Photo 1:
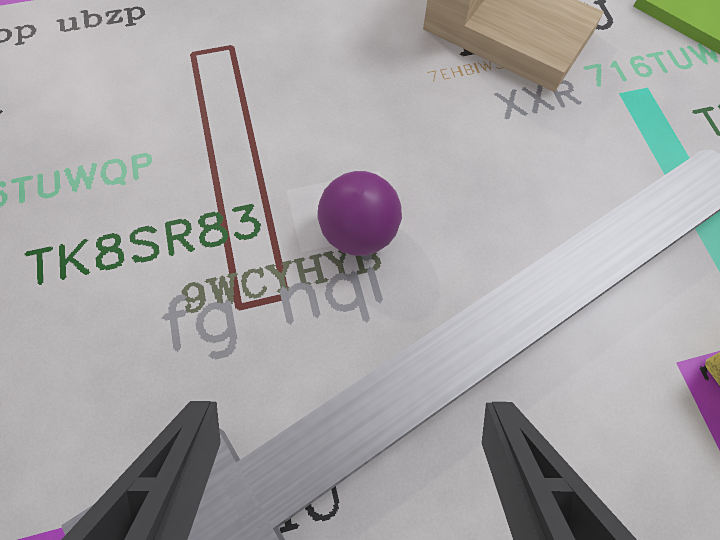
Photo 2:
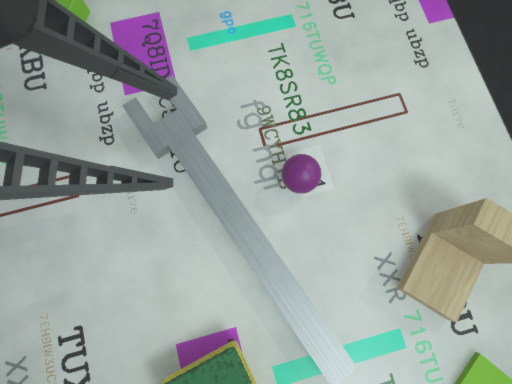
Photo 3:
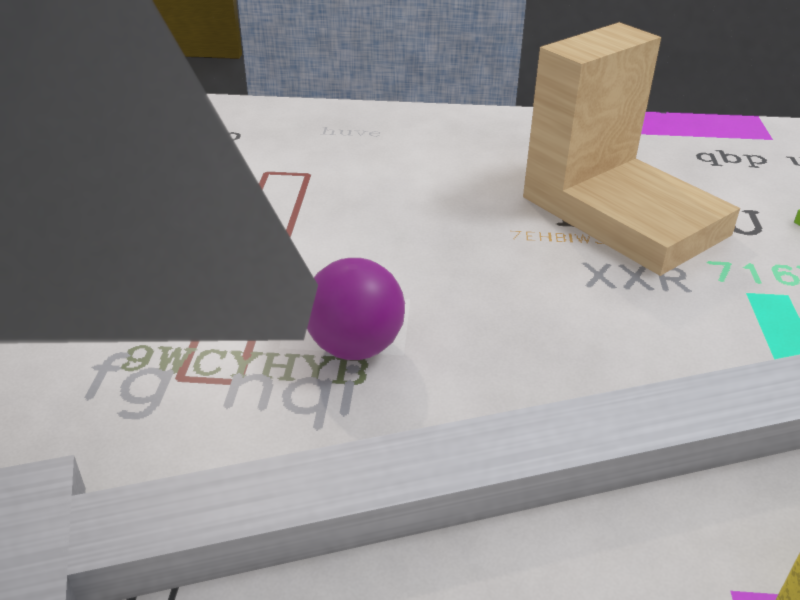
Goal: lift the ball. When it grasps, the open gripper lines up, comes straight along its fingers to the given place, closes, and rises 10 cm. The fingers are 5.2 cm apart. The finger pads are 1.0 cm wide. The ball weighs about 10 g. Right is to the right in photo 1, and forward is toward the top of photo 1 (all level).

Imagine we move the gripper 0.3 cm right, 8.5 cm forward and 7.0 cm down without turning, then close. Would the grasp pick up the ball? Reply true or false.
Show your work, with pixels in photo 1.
Open fingertips: [291, 216] and [430, 217]
Their height above the table: 1.8 cm
Way in: clear.
The fingers overlap it by 1.2 cm from their tips.
Width at the pads: 3.0 cm
Once gripped, the pads press on it about 15° from head-on.
Weight: about 10 g
Center of mass: [359, 213]
The pads can hold that.
Answer: true
